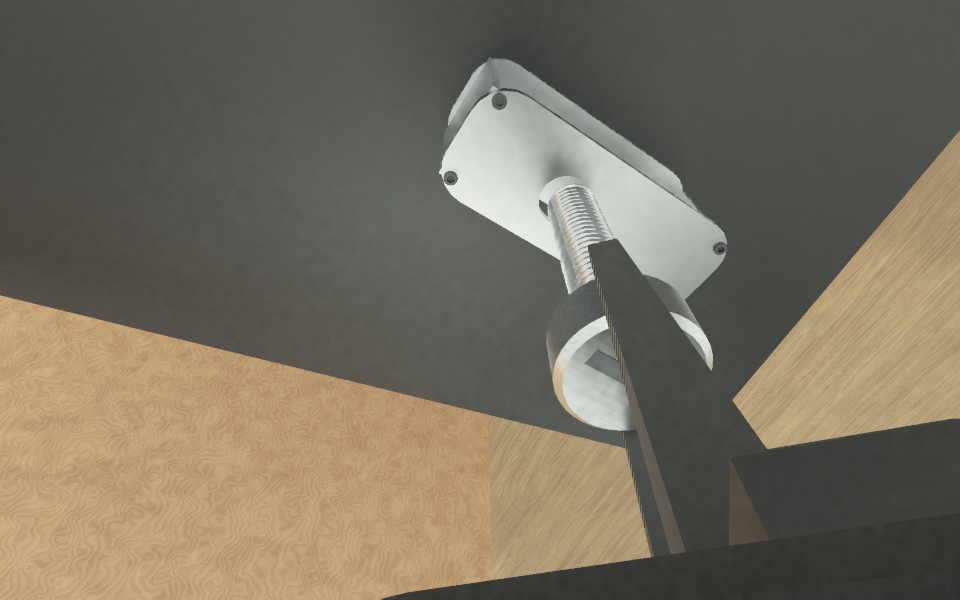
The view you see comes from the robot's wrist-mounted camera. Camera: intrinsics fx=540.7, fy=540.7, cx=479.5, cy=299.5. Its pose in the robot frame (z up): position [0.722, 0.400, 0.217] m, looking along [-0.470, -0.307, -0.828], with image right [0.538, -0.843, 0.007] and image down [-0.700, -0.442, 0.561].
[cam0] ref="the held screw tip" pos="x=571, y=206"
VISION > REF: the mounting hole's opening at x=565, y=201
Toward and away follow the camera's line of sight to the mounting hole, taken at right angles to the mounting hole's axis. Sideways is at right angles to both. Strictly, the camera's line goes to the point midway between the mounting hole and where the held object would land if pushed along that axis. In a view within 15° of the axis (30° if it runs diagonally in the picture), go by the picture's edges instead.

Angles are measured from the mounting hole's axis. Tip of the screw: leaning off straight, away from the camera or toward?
Away
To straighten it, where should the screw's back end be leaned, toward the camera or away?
It should be leaned away from the camera.
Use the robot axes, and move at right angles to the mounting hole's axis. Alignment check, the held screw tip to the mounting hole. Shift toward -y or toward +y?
+y
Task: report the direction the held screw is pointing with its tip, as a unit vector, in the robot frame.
[-0.02, -0.02, -1.00]
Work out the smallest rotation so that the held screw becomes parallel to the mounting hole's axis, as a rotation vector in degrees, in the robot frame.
[1, -1, 0]
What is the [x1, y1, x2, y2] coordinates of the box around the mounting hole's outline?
[538, 176, 591, 224]
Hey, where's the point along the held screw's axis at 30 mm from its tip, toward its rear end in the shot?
x=587, y=249
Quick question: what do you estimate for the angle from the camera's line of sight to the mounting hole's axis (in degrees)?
25°
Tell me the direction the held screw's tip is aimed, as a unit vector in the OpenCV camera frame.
[0.00, -0.54, 0.84]
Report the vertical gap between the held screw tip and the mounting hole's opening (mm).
4.8 mm
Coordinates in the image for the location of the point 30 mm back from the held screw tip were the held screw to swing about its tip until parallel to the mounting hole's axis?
x=587, y=252
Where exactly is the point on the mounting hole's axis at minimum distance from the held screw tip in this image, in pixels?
x=567, y=207
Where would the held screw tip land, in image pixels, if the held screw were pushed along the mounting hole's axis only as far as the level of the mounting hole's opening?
x=569, y=200
